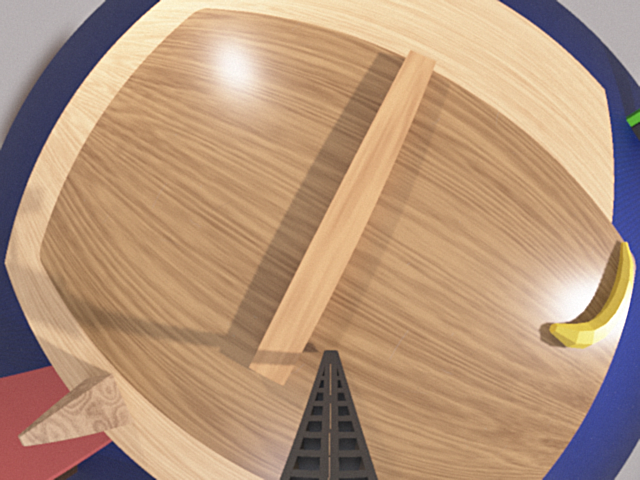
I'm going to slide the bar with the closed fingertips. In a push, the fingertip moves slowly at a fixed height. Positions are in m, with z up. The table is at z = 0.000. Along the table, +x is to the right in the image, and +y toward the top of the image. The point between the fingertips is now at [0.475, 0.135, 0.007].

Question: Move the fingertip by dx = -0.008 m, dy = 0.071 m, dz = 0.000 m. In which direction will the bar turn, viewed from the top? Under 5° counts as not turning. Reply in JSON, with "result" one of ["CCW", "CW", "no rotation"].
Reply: {"result": "CW"}
